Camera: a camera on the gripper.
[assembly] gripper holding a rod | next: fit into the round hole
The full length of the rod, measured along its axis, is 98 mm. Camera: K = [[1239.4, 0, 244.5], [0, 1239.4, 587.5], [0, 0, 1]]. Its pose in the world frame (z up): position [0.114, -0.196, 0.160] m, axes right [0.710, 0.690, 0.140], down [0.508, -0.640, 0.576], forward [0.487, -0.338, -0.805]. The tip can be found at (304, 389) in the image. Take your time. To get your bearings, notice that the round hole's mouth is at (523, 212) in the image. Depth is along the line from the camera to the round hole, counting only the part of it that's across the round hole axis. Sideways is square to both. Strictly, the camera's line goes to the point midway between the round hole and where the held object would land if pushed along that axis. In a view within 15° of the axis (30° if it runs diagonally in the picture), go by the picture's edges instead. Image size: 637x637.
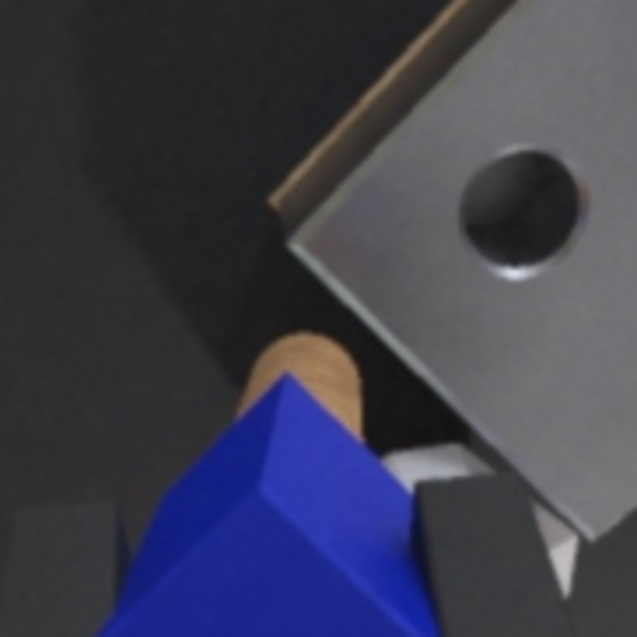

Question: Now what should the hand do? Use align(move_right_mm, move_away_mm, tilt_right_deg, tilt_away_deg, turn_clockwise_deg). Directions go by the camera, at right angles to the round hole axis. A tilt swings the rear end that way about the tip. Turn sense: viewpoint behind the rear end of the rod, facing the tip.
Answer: align(39.5, -7.8, 1, 9, 0)
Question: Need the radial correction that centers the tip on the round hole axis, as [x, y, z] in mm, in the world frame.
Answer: [4.8, 39.9, 0.8]
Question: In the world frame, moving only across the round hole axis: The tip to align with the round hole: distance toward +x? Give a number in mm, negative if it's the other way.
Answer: 4.8
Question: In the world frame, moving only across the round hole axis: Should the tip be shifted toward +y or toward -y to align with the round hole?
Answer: +y
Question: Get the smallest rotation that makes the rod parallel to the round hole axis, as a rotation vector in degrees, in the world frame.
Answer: [2, 9, 0]
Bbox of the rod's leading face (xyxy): [250, 335, 358, 442]
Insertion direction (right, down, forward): [-0.02, -0.48, 0.88]
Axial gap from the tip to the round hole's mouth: 2.9 mm
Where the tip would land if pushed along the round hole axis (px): (303, 383)
